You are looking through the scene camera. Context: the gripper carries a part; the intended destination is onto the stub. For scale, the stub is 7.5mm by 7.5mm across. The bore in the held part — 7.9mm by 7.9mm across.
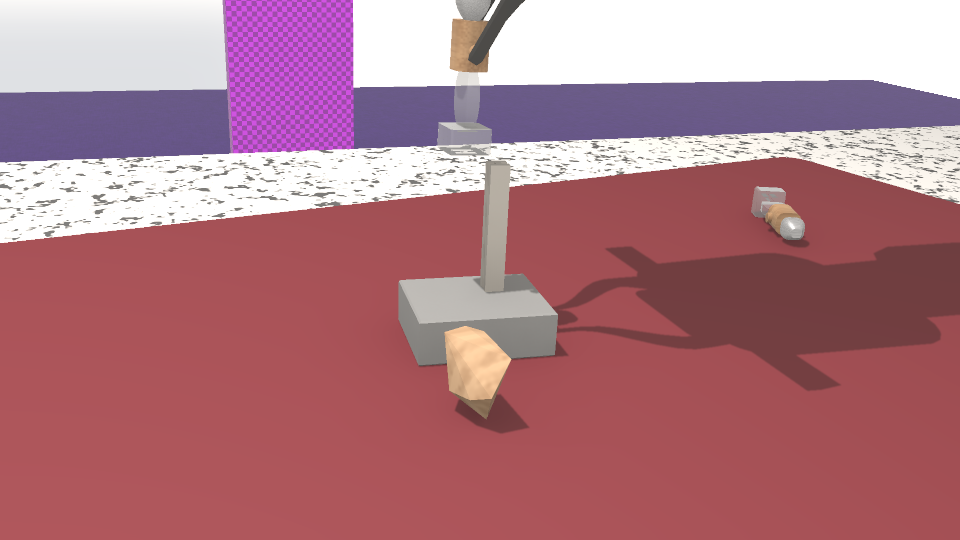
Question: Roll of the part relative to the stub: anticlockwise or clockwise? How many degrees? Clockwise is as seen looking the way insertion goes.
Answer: Anticlockwise, 5.6°

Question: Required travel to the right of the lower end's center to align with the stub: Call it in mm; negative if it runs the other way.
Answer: 13.1

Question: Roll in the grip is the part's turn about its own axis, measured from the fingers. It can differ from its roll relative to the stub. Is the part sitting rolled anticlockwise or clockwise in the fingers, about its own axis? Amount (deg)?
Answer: Clockwise, 0.1°

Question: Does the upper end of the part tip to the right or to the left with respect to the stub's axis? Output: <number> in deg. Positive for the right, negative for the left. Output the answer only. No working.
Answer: 1.3

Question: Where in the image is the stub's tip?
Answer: [498, 163]

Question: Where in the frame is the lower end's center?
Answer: [463, 151]

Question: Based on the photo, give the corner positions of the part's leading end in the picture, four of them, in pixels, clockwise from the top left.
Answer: [436, 147], [476, 147], [491, 155], [450, 155]

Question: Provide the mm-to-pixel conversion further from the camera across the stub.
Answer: 0.6

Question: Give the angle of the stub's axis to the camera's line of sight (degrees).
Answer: 76.4°

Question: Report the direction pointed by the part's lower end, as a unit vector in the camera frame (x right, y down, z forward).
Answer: [-0.07, 0.95, 0.31]

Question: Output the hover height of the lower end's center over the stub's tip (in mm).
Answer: 4.1 mm

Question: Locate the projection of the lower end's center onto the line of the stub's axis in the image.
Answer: [498, 152]

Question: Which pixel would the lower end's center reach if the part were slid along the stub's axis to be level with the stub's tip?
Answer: [463, 162]

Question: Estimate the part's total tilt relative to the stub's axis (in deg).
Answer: 2.9°
